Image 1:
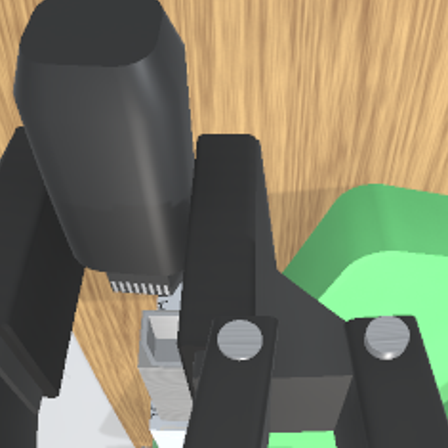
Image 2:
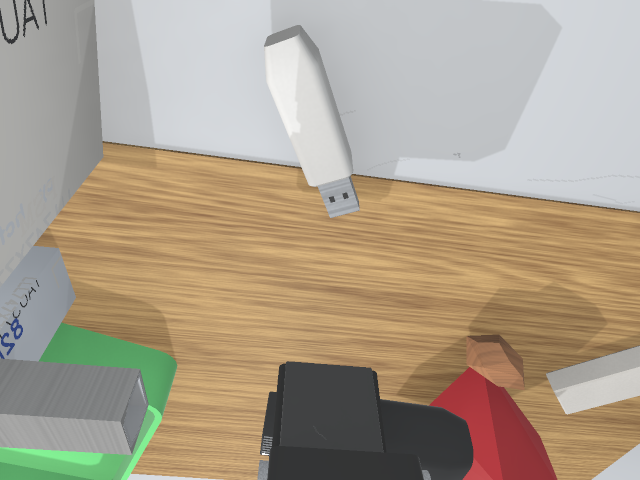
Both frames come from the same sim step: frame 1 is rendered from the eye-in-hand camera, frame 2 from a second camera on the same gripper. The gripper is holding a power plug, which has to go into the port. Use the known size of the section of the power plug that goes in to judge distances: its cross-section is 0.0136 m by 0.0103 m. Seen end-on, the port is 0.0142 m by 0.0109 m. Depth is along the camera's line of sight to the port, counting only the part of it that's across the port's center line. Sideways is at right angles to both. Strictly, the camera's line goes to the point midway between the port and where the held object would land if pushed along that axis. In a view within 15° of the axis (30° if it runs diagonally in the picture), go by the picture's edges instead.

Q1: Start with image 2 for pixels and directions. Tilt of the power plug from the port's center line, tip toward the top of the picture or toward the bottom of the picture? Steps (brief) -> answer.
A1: Tip at (264, 424)
50 mm back along its center line: (459, 450)
If it were straight, that would be at (457, 437)
The difference has a component of 12.8 px toward the bottom of the picture
At about 4.3 px/mm, that's 12.8 / 4.3 = 3.0 mm
Its tail end leans asin(3.0 / 50) = 3° that way, so its tip points toward the top of the picture
Answer: up

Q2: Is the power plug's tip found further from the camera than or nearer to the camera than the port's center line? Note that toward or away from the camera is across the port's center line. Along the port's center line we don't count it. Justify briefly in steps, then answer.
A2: Image 2: tip at (264, 424), port at (136, 412)
Image 1: tip at (146, 267), port at (180, 338)
Let g be the gap along the axis, d the offset away from image 2's camera, and s the offset downward in image 2
s ≈ 1.0 mm
In image 2 it looks 30.4 mm out along the axis: 0.96 g + 0.27 d = 30.4
In image 1 it looks -2.9 mm across the axis (right is positive): 0.97 d + 0.23 s = -2.9
Solving: g = 32.6 mm, d = -3.2 mm
Answer: nearer

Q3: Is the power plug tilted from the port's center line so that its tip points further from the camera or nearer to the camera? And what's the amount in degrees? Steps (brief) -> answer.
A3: If it were straight, the power plug would be seen about 89° from end-on
It's seen about 89° from end-on
Its tail end leans 89 - 89 = 0°
Answer: 0°

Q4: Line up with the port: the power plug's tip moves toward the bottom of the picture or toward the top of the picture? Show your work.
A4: Tip at (264, 424), port at (136, 412)
Gap along the axis ≈ 32.4 mm
Pushed straight in, it lands at (131, 416)
Its miss has a component of 4.4 px toward the bottom of the picture
Scale that way ≈ 4.43 px/mm
Offset = 4.4 / 4.43 = 1.0 mm
Answer: up
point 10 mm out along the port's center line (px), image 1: (175, 317)
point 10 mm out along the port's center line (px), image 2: (176, 414)
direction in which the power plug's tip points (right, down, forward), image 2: [-0.99, -0.15, -0.04]
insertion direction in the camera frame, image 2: [-0.99, -0.10, -0.08]
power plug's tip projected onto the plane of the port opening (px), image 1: (168, 348)

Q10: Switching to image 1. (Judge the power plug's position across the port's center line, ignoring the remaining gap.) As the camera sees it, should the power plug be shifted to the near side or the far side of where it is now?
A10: the far side

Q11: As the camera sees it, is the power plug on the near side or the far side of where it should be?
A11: the near side
